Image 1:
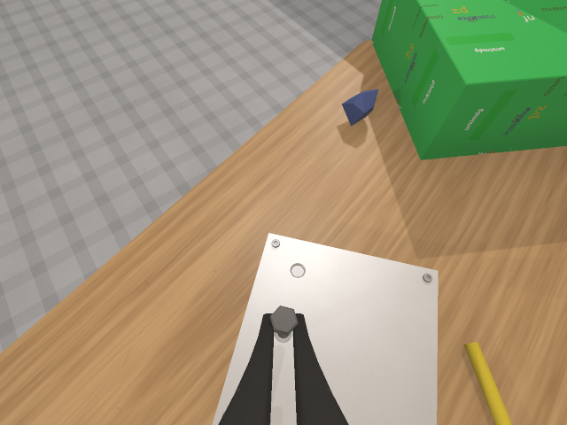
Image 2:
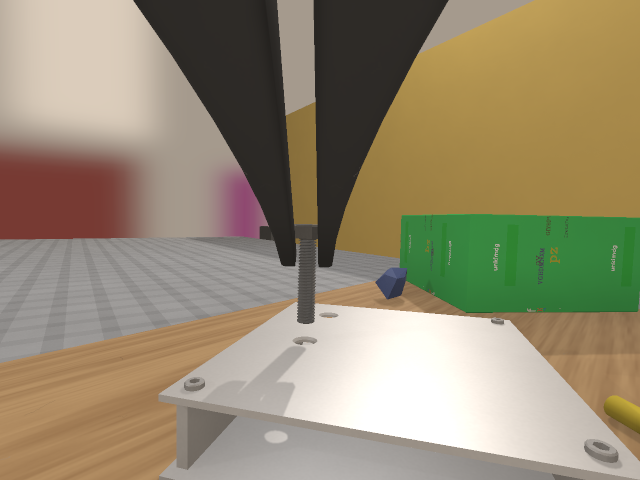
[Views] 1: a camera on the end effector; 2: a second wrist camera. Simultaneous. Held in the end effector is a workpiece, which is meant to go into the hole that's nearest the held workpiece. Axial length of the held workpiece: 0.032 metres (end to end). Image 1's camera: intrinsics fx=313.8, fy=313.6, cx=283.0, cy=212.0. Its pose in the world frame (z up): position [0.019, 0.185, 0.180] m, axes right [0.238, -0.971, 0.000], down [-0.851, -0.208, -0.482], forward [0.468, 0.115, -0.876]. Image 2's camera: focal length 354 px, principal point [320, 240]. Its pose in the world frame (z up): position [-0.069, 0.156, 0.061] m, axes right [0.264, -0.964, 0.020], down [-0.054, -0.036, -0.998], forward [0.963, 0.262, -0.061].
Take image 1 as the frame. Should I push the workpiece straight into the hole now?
Yes. It's lined up and straight, so slide it straight in.
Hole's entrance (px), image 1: [283, 333]
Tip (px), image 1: [283, 331]
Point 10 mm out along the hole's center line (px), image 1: [283, 330]
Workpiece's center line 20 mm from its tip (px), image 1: [283, 324]
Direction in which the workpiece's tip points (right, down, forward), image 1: [-0.01, 0.48, 0.88]
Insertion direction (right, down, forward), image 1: [0.00, 0.48, 0.88]
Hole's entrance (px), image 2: [304, 340]
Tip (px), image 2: [305, 321]
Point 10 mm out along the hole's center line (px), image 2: [305, 310]
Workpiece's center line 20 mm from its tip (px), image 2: [307, 260]
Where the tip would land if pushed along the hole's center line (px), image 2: [305, 340]
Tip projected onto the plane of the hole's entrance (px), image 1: [283, 333]
